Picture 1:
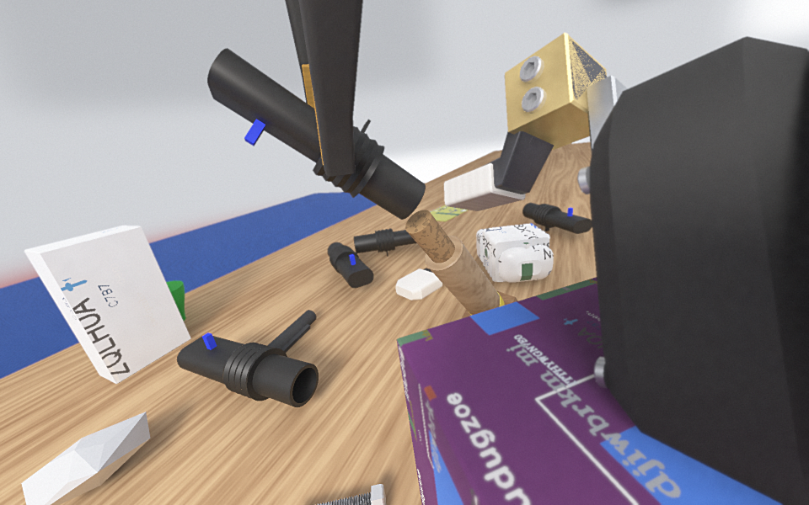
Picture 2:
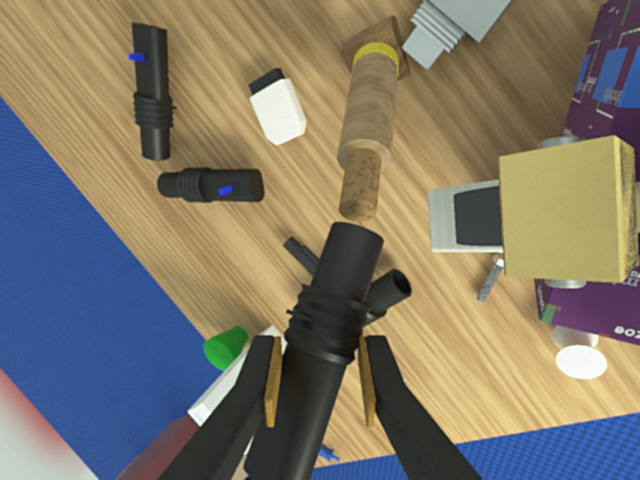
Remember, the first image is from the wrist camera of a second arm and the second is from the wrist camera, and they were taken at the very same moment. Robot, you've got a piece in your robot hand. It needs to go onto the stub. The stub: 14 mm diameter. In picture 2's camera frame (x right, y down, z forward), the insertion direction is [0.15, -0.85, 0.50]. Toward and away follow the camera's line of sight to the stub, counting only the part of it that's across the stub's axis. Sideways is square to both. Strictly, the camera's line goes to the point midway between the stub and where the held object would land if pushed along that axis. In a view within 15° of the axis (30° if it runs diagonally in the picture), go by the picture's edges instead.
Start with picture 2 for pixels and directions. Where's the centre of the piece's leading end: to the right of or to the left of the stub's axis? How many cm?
right, 0.10 cm
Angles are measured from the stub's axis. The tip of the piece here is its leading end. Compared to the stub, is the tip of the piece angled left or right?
Right.
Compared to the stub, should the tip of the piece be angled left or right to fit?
Left.
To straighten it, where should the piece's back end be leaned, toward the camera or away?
It should be leaned toward the camera.
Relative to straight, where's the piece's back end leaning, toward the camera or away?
It's leaning away from the camera.
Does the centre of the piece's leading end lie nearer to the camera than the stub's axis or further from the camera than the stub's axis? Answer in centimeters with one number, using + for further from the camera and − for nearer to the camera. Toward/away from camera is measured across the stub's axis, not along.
-0.36
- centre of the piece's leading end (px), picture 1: (412, 201)
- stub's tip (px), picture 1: (418, 221)
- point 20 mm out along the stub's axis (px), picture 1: (394, 191)
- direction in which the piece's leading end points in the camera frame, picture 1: [0.80, 0.46, 0.37]
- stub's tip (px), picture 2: (357, 211)
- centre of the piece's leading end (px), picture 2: (357, 232)
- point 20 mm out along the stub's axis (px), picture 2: (351, 259)
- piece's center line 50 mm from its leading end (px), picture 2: (307, 378)
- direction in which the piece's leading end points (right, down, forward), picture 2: [0.33, -0.93, 0.18]
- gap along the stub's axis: 1.13 cm
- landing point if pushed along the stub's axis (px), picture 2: (361, 205)
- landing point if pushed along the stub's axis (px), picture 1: (425, 217)
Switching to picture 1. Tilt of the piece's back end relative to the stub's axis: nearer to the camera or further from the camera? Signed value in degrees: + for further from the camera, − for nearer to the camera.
13
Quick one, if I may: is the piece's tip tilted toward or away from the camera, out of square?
Toward
